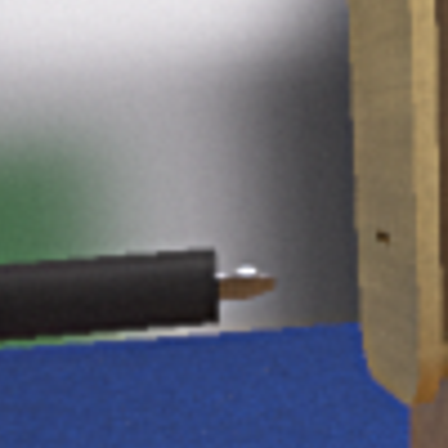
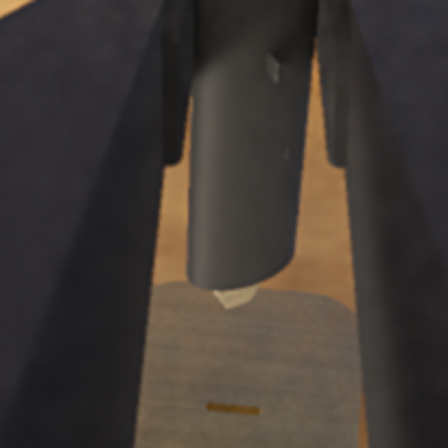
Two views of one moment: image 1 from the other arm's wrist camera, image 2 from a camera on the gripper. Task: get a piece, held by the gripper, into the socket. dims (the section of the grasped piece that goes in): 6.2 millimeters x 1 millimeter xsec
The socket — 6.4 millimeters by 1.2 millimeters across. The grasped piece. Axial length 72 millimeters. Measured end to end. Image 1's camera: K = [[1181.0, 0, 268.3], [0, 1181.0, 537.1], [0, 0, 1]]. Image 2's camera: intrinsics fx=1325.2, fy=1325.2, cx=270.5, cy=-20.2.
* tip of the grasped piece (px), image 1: [274, 282]
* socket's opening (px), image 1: [383, 237]
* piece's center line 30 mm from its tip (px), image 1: [19, 302]
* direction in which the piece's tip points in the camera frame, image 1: [0.99, -0.09, 0.07]
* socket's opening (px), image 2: [233, 409]
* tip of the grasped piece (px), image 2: [238, 302]
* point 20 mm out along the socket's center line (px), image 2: [232, 290]
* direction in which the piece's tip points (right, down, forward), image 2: [-0.06, 0.81, 0.58]
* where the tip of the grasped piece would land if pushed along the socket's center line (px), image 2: [239, 379]
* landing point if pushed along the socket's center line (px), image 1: [384, 273]
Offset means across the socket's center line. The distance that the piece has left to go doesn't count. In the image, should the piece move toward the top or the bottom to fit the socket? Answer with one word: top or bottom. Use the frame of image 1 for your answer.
top
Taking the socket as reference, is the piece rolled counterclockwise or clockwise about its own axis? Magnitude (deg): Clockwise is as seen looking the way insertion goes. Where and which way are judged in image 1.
counterclockwise, 35°
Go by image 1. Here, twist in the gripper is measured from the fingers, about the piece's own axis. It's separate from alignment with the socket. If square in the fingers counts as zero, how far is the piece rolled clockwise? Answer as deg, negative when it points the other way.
-28
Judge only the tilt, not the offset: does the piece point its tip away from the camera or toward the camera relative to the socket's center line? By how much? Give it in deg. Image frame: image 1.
toward, 3°
